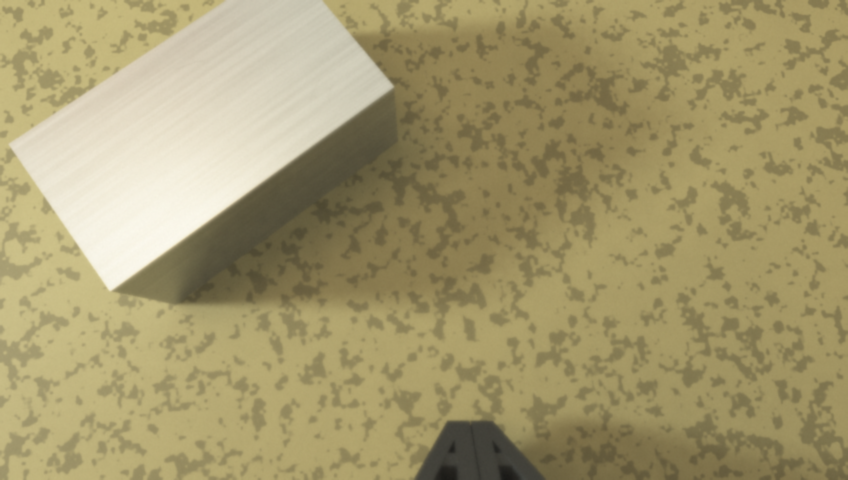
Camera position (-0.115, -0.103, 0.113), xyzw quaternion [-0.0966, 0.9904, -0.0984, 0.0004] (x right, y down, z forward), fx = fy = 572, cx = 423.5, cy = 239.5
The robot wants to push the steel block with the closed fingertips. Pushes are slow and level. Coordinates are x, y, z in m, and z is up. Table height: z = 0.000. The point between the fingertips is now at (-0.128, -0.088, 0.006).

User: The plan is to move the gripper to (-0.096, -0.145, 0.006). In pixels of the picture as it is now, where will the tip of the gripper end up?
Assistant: (357, 122)

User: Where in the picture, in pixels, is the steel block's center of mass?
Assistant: (228, 142)

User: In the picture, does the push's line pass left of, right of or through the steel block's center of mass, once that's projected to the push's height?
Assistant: Right of it

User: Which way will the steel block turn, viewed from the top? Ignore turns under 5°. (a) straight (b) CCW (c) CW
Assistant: b
